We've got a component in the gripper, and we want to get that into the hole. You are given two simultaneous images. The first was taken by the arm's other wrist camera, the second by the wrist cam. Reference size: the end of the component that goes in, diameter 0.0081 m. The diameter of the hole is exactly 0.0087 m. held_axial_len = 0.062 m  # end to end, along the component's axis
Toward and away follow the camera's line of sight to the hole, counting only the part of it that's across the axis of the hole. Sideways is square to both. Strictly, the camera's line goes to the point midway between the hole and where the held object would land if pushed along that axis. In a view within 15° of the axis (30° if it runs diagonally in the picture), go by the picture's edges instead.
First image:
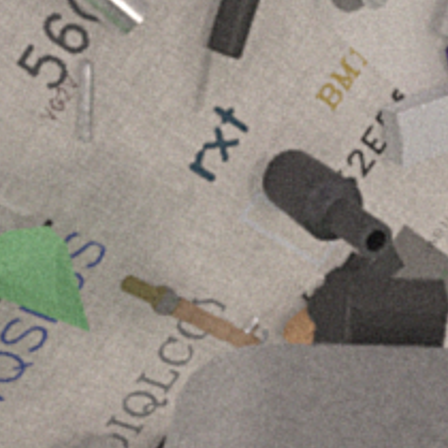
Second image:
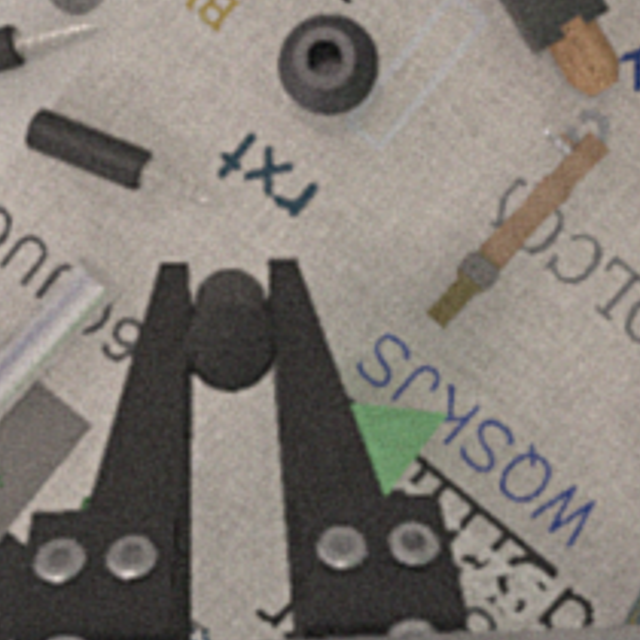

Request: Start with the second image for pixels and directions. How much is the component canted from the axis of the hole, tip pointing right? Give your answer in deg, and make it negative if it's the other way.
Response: -7.3
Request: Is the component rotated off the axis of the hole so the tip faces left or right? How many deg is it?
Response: 7.3° left
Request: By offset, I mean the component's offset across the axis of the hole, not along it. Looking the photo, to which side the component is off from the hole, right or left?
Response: Left
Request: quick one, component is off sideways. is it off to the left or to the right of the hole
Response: to the left
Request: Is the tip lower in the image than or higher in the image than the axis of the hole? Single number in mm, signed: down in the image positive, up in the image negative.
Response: 48
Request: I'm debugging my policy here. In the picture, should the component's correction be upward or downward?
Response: Upward
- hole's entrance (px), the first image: (376, 240)
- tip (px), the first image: (286, 251)
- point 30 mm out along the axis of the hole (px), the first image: (424, 275)
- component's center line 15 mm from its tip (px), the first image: (310, 279)
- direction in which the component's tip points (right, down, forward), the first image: [-0.50, -0.48, 0.72]
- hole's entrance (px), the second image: (324, 57)
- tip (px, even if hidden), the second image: (230, 282)
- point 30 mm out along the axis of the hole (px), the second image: (319, 49)
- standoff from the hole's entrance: 29 mm
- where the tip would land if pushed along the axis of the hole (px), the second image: (245, 261)
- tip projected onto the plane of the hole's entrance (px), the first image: (248, 215)
